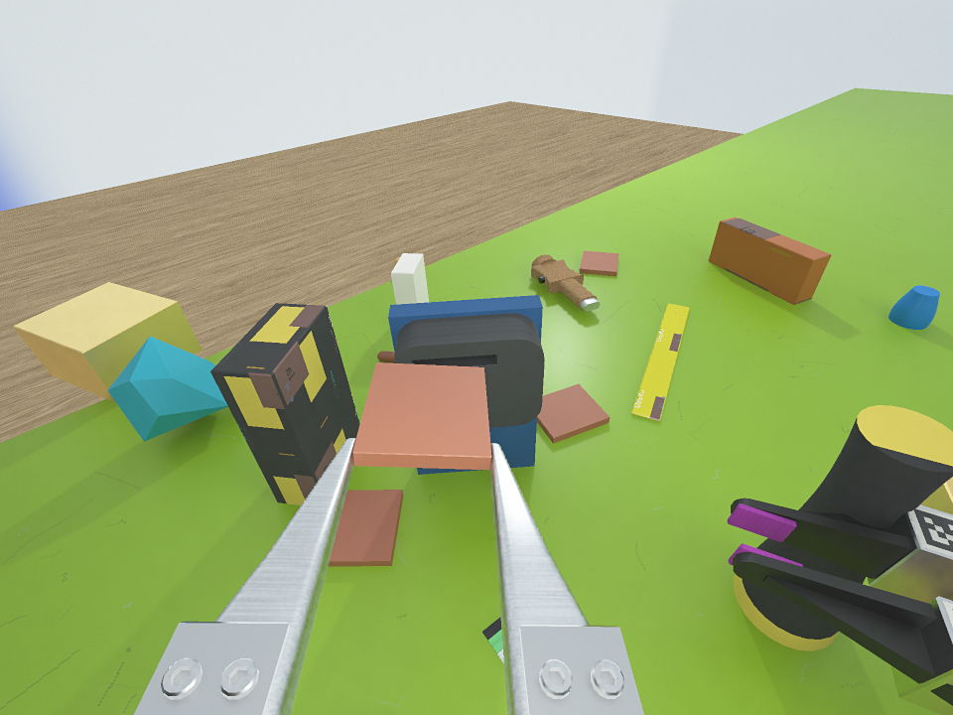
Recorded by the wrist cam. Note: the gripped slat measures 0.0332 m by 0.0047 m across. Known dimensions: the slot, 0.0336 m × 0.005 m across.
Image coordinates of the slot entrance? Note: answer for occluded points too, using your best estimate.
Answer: x=454, y=362
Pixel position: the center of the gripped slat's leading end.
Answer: x=430, y=370
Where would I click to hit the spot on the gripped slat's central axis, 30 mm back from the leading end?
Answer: x=424, y=437
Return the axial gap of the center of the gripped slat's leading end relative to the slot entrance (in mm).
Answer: 30.4 mm
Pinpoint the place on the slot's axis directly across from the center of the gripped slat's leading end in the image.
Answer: x=455, y=418
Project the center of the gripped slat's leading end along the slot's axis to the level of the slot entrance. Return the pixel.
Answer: x=432, y=317
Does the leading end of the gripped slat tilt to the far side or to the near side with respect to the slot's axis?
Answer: far side
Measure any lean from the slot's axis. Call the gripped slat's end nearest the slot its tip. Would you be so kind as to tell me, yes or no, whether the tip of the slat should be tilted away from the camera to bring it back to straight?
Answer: No
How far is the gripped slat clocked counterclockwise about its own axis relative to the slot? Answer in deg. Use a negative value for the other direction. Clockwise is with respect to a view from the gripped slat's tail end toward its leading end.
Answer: -7
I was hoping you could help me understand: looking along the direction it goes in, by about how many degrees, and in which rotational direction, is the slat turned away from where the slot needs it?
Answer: 7° clockwise
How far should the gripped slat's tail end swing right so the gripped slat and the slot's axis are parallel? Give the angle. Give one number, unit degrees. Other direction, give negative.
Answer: 1
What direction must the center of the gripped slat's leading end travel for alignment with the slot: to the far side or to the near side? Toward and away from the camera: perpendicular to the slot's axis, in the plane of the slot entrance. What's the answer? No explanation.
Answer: far side
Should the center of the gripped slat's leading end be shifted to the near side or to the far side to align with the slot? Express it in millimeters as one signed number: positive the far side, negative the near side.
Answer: 20.8
